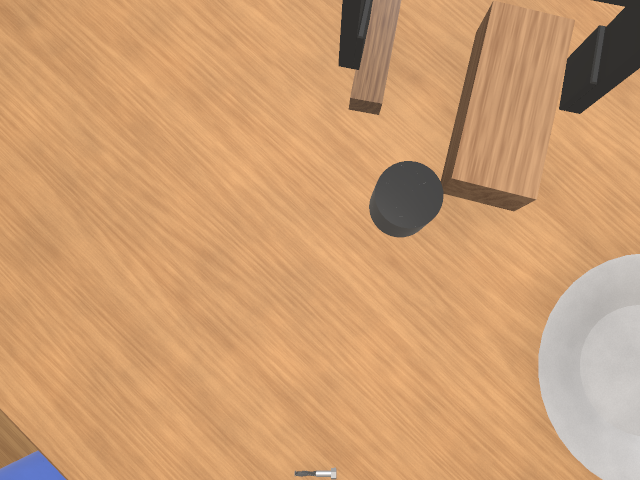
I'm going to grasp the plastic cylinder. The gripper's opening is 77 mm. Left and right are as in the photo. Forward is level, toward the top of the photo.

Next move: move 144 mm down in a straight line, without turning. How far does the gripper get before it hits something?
About 138 mm
